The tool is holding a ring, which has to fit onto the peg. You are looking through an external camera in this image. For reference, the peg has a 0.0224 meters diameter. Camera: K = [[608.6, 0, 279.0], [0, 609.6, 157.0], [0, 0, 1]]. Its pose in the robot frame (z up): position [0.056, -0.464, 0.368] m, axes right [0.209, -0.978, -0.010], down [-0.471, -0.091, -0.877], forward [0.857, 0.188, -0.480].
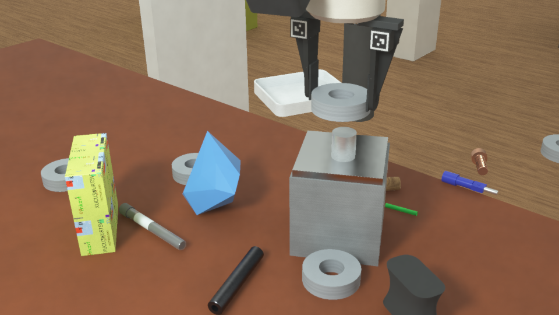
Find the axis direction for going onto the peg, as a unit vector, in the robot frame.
[0.00, 0.00, -1.00]
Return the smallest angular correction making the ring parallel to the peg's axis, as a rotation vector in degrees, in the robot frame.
[0, 0, 0]
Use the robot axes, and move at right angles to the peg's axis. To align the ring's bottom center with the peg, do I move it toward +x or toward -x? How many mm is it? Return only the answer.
-x, 2 mm
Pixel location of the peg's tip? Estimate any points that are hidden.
(344, 132)
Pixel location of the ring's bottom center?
(340, 109)
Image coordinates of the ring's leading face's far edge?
(341, 97)
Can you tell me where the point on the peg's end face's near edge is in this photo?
(344, 137)
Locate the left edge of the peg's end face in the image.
(332, 131)
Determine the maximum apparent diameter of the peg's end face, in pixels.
24 px
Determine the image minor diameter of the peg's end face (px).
11 px
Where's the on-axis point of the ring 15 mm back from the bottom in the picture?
(341, 94)
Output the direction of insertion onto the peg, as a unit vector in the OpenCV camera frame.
[0.01, 0.88, 0.48]
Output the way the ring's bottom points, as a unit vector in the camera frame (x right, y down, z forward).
[0.01, 0.88, 0.48]
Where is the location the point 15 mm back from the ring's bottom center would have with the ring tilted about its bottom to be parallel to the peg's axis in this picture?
(341, 94)
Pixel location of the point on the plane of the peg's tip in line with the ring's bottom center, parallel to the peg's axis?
(339, 130)
